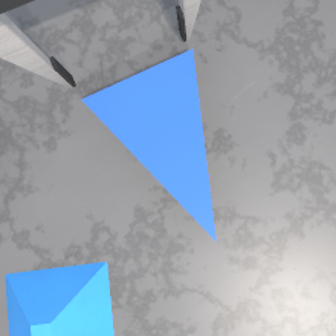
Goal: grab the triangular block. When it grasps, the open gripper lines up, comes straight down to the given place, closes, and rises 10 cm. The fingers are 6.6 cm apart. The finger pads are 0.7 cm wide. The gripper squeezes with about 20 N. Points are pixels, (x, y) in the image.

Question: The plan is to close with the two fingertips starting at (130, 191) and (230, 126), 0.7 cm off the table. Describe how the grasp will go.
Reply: It's held firmly, and lifts cleanly.
